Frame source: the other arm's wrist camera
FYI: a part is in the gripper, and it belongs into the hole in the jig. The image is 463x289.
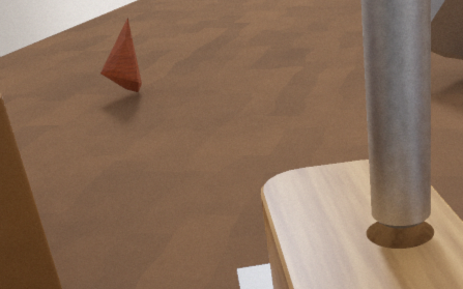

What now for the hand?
It's lined up and straight, so push it straight in.
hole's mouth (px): (400, 232)
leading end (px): (401, 217)
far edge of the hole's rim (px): (399, 216)
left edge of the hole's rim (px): (366, 232)
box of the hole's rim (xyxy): [366, 216, 434, 248]
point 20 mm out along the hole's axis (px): (398, 136)
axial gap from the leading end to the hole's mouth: 3.1 mm
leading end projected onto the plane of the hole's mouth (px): (401, 231)
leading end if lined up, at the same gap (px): (399, 218)
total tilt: 0.2 degrees
